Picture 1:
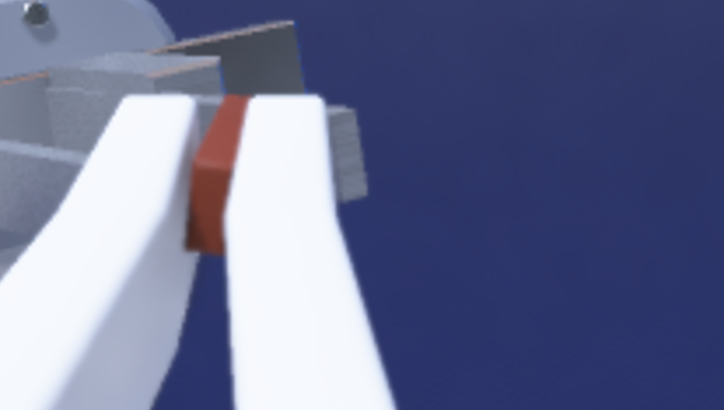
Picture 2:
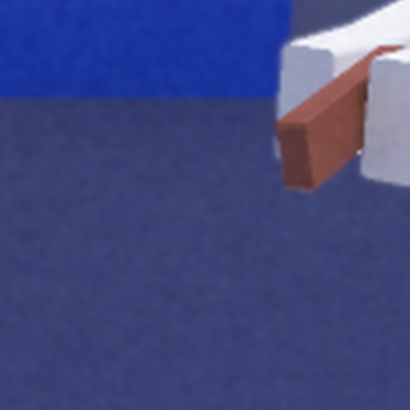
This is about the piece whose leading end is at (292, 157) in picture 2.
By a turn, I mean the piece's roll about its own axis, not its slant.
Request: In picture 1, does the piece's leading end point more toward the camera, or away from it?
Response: Away
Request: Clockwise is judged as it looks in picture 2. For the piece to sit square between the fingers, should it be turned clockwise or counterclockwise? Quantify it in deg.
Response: 7 deg clockwise
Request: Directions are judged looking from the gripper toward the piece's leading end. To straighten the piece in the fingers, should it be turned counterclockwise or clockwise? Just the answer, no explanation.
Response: Counterclockwise
